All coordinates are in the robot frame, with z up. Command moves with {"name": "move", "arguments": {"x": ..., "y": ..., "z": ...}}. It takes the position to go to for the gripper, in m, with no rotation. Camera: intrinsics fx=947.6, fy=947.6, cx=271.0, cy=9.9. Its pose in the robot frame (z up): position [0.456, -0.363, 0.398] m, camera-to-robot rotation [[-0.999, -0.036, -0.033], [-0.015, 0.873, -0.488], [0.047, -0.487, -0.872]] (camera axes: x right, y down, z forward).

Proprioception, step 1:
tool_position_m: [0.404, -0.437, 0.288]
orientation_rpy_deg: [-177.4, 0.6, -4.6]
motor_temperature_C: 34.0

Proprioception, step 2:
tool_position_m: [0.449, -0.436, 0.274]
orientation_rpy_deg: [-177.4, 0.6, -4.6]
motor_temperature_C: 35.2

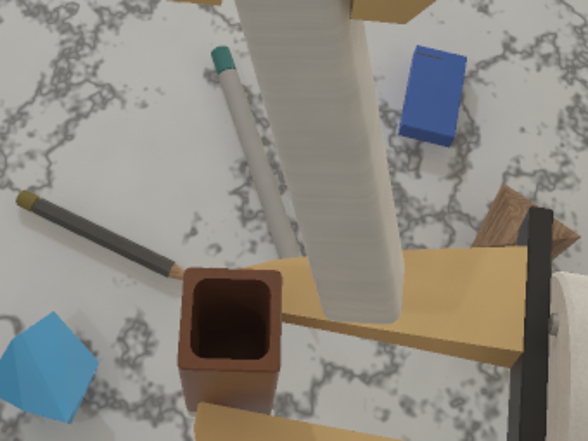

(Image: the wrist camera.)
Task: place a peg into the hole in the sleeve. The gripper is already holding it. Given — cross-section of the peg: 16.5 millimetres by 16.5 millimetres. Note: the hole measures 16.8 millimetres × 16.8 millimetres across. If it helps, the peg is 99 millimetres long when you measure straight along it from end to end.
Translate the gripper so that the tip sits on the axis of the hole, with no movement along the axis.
{"name": "move", "arguments": {"x": 0.477, "y": -0.430, "z": 0.274}}

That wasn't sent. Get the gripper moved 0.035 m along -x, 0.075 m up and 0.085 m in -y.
{"name": "move", "arguments": {"x": 0.414, "y": -0.521, "z": 0.349}}
